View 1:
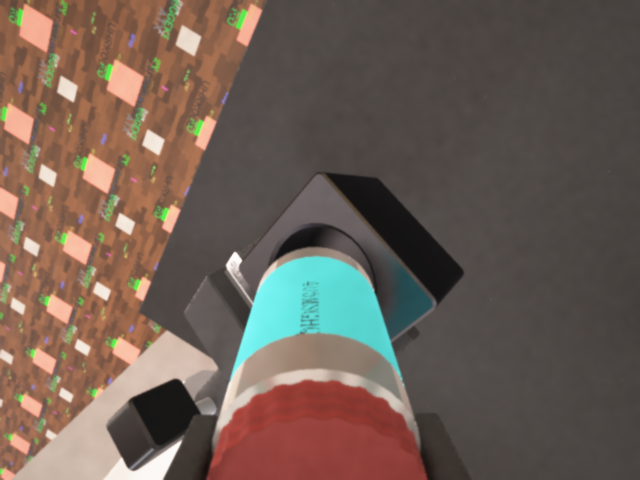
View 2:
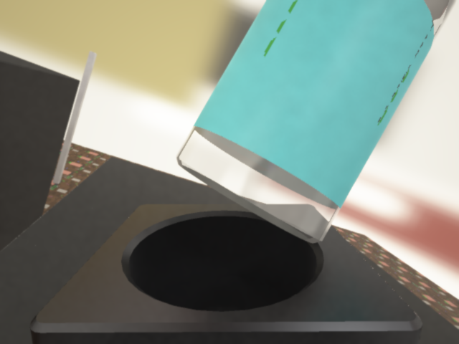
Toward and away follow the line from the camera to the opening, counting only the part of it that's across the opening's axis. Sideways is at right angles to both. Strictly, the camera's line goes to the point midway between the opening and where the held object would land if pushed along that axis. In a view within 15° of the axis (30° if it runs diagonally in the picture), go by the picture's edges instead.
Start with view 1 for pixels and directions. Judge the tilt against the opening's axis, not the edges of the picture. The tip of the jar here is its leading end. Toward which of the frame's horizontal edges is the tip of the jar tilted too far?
Toward the top edge
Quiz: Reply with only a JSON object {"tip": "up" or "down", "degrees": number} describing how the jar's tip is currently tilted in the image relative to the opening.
{"tip": "up", "degrees": 25}
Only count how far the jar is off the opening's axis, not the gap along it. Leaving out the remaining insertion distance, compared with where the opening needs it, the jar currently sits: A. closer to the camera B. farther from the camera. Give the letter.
A
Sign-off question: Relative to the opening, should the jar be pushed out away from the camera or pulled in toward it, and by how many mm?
Out away from the camera, 5 mm
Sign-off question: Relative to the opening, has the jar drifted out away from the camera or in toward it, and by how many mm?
In toward the camera, 5 mm
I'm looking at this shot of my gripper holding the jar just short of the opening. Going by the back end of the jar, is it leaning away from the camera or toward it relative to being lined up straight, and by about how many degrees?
Toward the camera, 21°
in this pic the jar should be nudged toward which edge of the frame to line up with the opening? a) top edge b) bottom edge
a
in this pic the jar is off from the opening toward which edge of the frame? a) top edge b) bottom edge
b
